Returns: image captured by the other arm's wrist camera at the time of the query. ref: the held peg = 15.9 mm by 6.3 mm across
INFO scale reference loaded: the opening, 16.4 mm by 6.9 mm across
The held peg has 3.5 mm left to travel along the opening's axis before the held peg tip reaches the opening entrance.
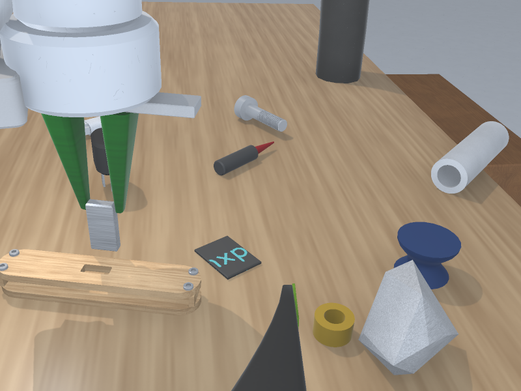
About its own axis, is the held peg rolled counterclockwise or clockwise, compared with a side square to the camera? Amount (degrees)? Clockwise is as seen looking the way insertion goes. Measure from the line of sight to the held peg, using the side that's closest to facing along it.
24° clockwise
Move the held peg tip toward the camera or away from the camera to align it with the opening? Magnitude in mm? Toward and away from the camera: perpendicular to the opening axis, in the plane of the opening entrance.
14.4 mm toward
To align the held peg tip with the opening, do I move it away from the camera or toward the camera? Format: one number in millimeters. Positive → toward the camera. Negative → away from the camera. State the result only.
14.4
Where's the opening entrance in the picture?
(96, 269)
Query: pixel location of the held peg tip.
(106, 247)
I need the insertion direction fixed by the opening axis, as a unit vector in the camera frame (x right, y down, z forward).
[-0.04, 0.86, 0.51]
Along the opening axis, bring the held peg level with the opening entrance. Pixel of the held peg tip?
(106, 252)
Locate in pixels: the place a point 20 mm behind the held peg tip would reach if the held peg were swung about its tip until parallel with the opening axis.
(102, 219)
